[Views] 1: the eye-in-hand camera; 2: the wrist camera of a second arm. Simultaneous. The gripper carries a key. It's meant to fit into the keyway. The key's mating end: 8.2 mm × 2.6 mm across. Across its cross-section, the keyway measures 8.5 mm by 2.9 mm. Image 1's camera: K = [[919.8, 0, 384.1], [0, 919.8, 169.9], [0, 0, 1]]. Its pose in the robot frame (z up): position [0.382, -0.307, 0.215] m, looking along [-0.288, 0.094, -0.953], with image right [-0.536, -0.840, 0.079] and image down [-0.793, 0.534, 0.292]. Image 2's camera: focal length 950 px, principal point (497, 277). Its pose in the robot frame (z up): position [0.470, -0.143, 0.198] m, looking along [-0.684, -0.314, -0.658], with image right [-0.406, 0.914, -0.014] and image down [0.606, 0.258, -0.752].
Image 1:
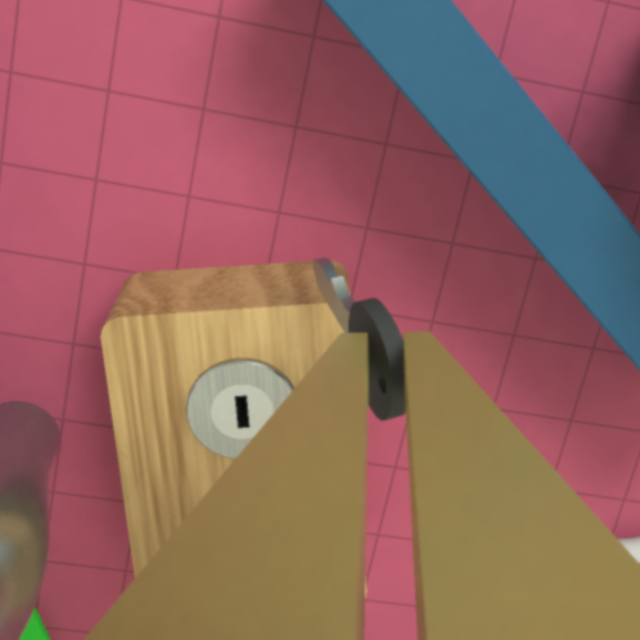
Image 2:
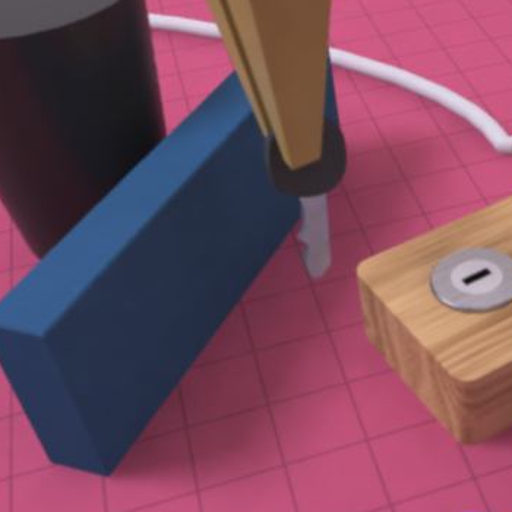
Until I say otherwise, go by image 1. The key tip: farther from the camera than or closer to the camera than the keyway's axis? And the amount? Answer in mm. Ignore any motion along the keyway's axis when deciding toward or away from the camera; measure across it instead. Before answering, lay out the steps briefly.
Image 1: tip at (318, 263), keyway at (242, 411)
Image 2: tip at (315, 276), keyway at (476, 276)
Let g be the gap along the axis, d the offset away from image 1's camera, and s the offset to the right in image 1
s ≈ 14.7 mm
In image 1 it looks -31.8 mm out along the axis: 0.53 g + 0.85 d - 0.05 s = -31.8
In image 2 it looks 1.7 mm out along the axis: 0.75 g + 0.29 d + 0.59 s = 1.7
Solving: g = 6.4 mm, d = -40.5 mm
=> 40.5 mm closer

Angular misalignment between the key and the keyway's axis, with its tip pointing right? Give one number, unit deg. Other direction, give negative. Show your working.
Tip at (318, 263)
30 mm back along its center line: (372, 350)
If it were straight, that would be at (320, 327)
The difference has a component of 54.9 px right
At about 5.41 px/mm, that's 54.9 / 5.41 = 10.1 mm
Its back end leans asin(10.1 / 30) = 20° that way, so its tip points left
=> -20

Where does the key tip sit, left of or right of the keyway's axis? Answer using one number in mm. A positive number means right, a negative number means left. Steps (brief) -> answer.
Tip at (318, 263), keyway at (242, 411)
Gap along the axis ≈ 6.2 mm
Pushed straight in, it lands at (318, 252)
Its miss has a component of 66.0 px right
Scale that way ≈ 4.47 px/mm
Offset = 66.0 / 4.47 = 14.8 mm
=> 14.8

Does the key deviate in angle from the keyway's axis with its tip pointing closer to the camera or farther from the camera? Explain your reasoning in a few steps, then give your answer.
Tip at (318, 263)
30 mm back along its center line: (372, 350)
If it were straight, that would be at (320, 327)
The difference has a component of 27.1 px farther from the camera
At about 4.91 px/mm, that's 27.1 / 4.91 = 5.5 mm
Its back end leans asin(5.5 / 30) = 11° that way, so its tip points closer to the camera
=> Closer

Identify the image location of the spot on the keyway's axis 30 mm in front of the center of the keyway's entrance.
(232, 493)

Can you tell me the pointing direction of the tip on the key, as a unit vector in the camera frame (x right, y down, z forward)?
[-0.39, -0.47, 0.79]

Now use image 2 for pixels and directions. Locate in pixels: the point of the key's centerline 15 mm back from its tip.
(311, 221)

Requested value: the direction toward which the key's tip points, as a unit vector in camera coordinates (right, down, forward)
[0.01, 0.95, 0.32]

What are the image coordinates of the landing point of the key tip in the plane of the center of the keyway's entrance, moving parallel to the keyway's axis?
(318, 293)

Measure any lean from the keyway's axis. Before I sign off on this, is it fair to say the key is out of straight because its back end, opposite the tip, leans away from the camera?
Yes

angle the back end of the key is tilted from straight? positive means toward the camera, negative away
-22°
